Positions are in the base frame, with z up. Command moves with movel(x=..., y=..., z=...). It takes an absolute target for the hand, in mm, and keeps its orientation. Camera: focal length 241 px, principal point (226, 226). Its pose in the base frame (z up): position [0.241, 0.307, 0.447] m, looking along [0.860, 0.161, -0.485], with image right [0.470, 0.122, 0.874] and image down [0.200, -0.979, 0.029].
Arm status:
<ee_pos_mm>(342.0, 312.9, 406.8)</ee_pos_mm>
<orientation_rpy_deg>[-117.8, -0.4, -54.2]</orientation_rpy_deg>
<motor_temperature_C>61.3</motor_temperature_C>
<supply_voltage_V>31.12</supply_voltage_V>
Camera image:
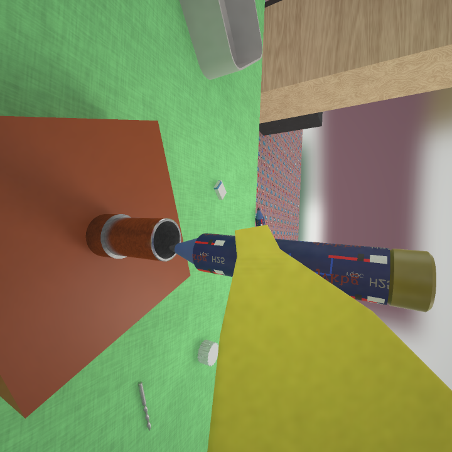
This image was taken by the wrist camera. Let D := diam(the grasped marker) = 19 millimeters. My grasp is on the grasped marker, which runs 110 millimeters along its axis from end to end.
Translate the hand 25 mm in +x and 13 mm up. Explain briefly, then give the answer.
Now at (342.0, 312.9, 406.8)
Move by (25.0, 0.0, 13.0)
x: 342.0 + 25.0 = 367.0
y: 312.9 + 0.0 = 312.9
z: 406.8 + 13.0 = 419.8
Final answer: movel(x=367.0, y=312.9, z=419.8)
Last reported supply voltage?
31.12 V
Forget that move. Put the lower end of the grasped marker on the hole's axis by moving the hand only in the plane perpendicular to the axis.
movel(x=339.1, y=316.8, z=406.8)
